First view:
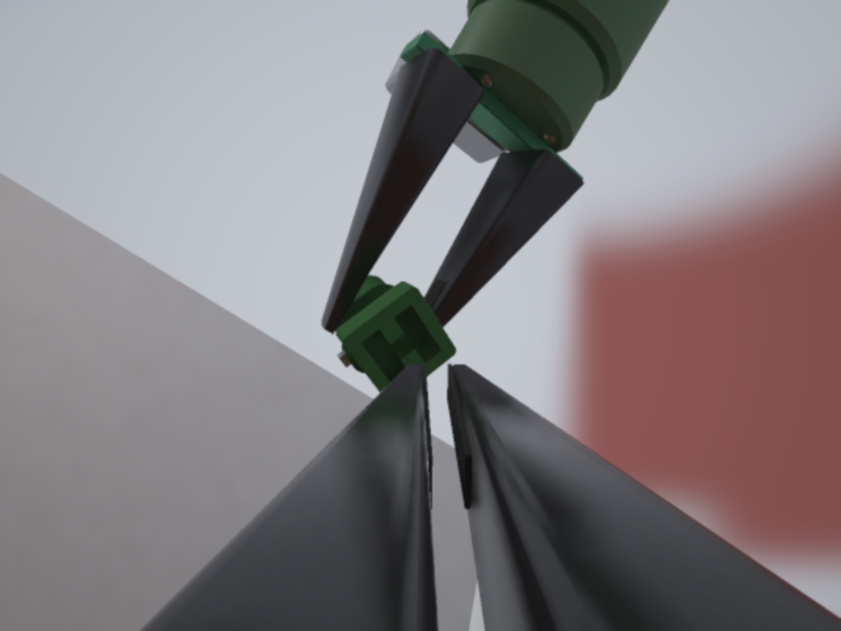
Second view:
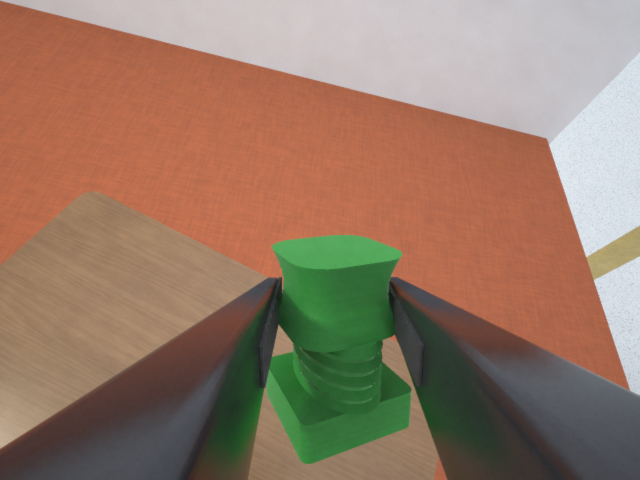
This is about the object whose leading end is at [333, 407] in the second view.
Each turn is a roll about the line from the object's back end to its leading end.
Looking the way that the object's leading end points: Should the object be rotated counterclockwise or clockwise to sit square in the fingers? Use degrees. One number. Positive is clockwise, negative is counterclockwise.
+24

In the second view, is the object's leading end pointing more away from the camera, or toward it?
Away
